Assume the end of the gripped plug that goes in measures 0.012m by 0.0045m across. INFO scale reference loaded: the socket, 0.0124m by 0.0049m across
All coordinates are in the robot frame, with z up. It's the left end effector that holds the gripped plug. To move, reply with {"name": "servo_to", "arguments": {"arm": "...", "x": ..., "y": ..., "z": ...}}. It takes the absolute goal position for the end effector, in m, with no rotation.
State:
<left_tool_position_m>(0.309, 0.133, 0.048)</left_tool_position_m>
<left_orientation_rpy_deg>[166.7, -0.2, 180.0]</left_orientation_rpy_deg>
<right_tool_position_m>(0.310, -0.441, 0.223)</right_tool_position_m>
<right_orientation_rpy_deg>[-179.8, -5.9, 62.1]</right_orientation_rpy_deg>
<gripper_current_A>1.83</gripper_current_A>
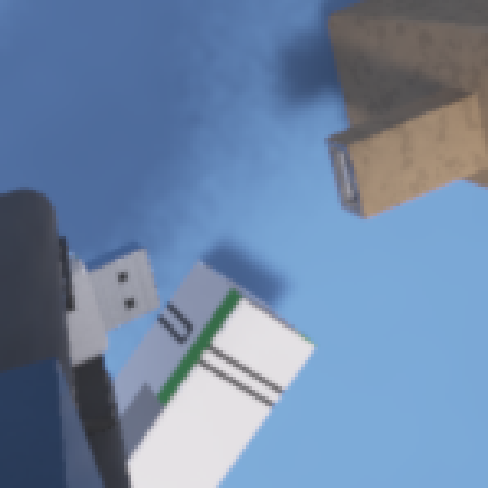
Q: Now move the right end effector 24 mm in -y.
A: {"name": "servo_to", "arguments": {"arm": "right", "x": 0.310, "y": -0.465, "z": 0.223}}
